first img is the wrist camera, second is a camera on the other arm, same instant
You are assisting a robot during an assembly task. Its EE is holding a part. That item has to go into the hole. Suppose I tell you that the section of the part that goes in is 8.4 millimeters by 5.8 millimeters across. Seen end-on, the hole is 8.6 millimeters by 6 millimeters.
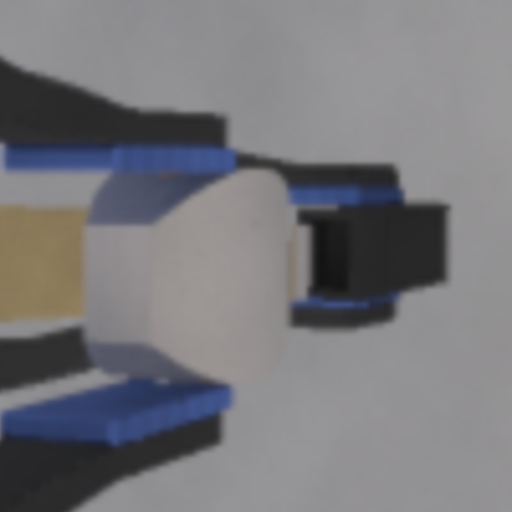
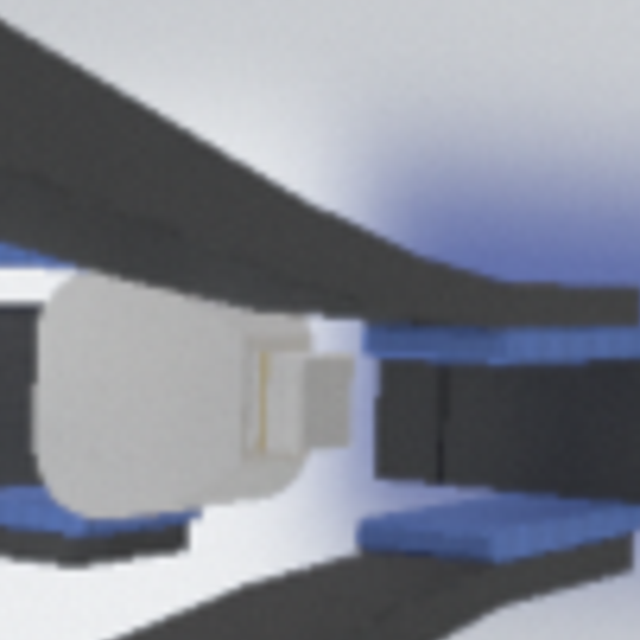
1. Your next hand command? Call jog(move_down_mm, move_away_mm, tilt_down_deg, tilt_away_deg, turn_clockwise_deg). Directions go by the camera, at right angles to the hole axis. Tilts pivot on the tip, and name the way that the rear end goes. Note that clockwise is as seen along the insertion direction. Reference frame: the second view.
jog(0.0, 0.0, 0, 0, 0)
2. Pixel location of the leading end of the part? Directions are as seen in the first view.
(287, 260)
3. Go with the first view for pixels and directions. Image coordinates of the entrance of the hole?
(327, 255)
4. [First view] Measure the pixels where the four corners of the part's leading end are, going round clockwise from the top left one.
(266, 225), (309, 226), (308, 296), (265, 294)
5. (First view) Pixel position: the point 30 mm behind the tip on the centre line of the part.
(125, 282)
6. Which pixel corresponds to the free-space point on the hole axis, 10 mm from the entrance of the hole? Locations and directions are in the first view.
(285, 260)
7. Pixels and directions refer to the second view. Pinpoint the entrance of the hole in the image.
(414, 409)
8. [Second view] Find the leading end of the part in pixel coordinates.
(327, 402)
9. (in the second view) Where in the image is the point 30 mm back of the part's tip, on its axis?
(82, 384)
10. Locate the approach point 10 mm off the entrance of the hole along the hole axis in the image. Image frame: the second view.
(325, 402)
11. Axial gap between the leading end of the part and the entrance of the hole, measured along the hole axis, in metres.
0.0097 m
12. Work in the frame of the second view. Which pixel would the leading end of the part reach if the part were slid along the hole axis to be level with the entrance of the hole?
(414, 409)
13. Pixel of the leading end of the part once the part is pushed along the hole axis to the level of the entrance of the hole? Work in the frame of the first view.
(327, 255)
